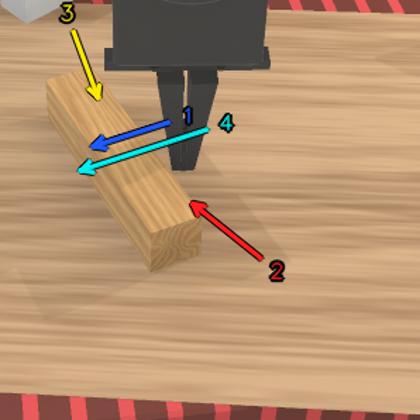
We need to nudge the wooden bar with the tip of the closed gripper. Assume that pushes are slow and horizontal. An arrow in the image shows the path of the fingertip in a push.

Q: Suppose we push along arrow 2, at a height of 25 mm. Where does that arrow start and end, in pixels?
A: From [260, 258] to [192, 203]

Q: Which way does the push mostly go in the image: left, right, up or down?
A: left

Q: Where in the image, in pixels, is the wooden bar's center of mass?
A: [119, 162]

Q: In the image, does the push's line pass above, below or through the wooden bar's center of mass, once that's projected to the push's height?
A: Through it

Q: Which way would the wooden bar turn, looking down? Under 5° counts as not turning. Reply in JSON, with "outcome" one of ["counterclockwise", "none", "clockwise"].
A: {"outcome": "none"}
